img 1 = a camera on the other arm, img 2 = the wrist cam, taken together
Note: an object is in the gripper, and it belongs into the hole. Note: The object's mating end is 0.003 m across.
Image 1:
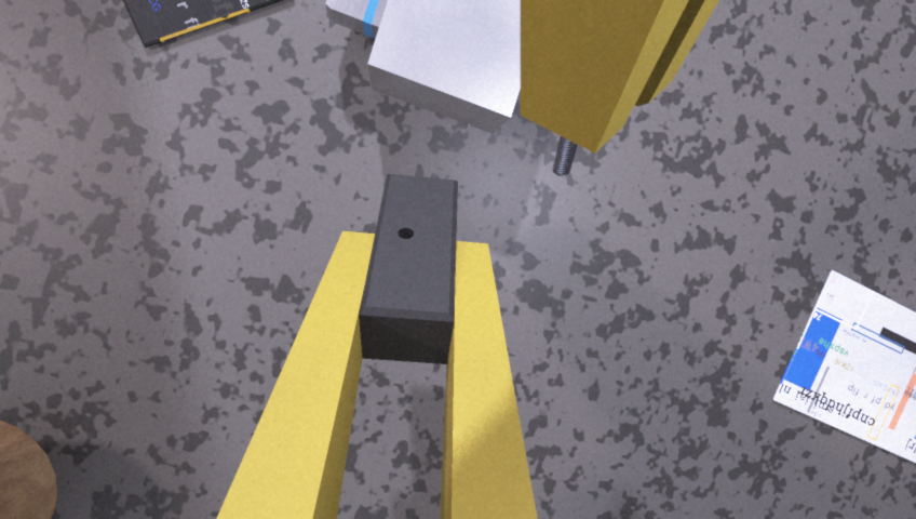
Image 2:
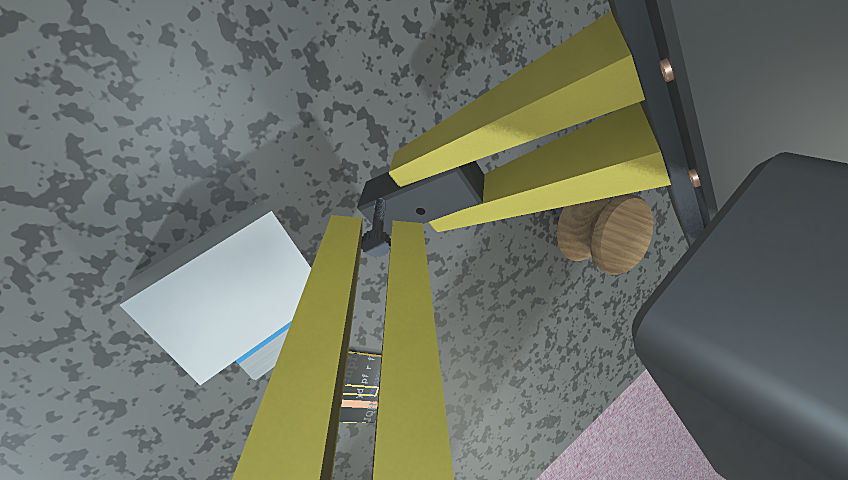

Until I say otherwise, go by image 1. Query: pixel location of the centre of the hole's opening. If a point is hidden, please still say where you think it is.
(405, 233)
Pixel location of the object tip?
(560, 170)
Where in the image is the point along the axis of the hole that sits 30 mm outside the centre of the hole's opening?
(410, 100)
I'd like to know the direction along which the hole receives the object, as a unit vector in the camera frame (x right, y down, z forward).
[-0.11, 0.68, 0.72]
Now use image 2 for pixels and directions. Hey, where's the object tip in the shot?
(380, 202)
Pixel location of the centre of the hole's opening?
(420, 211)
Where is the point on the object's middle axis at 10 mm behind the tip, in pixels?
(377, 228)
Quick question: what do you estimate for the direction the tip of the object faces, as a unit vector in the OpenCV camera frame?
[0.01, -0.74, 0.67]
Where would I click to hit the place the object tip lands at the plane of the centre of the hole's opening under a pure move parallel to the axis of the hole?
(397, 148)
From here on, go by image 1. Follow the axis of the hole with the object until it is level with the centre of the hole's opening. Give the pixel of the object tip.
(528, 271)
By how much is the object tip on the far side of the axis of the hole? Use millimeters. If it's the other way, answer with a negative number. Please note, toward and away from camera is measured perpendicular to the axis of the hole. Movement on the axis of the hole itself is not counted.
-4.8
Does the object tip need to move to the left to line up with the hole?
yes
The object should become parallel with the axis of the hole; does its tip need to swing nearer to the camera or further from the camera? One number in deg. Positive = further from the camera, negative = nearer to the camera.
-7
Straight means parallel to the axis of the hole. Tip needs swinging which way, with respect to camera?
Toward the camera.
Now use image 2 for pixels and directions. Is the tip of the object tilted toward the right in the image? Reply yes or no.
no
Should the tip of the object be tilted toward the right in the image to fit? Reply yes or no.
yes
